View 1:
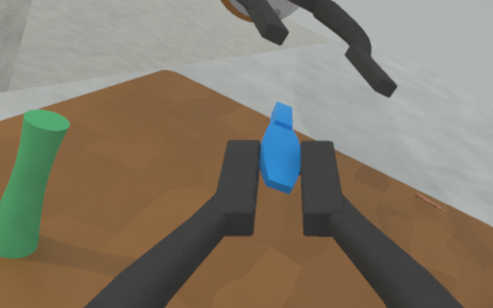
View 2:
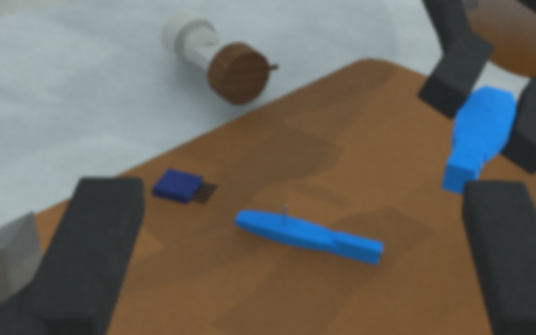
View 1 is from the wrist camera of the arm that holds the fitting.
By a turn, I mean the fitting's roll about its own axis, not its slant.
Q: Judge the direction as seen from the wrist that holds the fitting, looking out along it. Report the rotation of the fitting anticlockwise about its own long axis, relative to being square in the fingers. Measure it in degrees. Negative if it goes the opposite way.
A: -22
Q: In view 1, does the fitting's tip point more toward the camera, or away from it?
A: Away
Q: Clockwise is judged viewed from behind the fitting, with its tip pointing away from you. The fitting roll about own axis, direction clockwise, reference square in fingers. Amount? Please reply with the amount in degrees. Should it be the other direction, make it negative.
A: 22
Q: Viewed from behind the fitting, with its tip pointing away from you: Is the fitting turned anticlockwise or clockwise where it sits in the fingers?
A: Clockwise
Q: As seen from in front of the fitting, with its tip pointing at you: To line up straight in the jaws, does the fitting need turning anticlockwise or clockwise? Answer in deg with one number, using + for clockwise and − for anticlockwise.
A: 22
